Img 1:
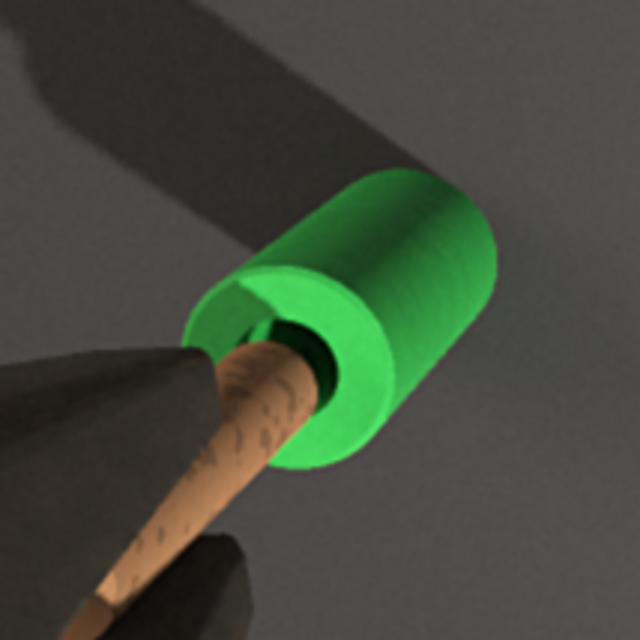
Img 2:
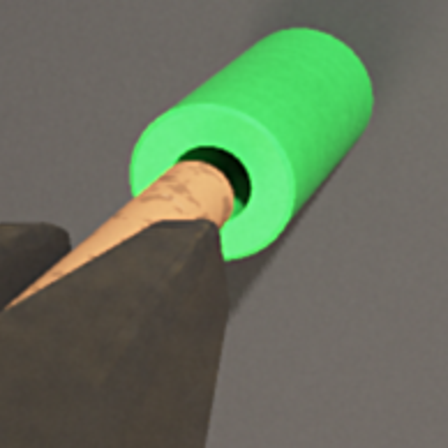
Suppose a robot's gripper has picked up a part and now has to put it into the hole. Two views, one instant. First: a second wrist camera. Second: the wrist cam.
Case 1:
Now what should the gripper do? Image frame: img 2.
It's lined up and straight, so guide it straight in.
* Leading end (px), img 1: (266, 389)
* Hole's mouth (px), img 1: (285, 370)
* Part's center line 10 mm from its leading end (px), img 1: (211, 440)
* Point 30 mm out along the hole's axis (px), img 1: (103, 539)
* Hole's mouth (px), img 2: (211, 184)
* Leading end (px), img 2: (194, 198)
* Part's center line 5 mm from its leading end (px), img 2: (174, 217)
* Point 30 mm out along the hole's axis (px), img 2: (72, 316)
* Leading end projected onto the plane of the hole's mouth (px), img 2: (210, 183)
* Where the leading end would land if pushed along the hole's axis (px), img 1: (287, 369)
